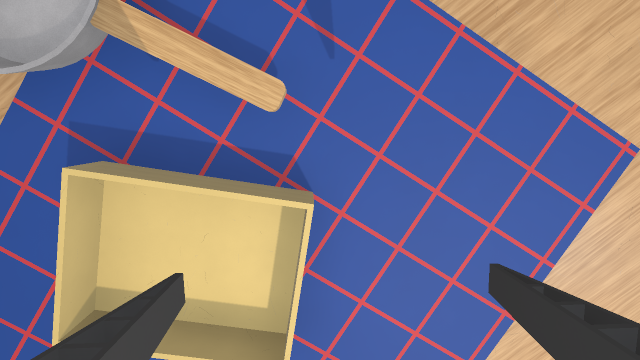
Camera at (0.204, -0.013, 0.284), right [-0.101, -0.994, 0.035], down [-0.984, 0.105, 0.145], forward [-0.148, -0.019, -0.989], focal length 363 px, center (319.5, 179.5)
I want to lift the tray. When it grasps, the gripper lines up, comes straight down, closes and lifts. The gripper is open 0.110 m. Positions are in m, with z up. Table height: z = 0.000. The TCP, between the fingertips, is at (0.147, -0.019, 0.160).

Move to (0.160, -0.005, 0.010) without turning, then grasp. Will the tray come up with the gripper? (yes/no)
no

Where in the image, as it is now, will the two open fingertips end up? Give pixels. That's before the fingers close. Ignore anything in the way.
(230, 187) and (374, 184)
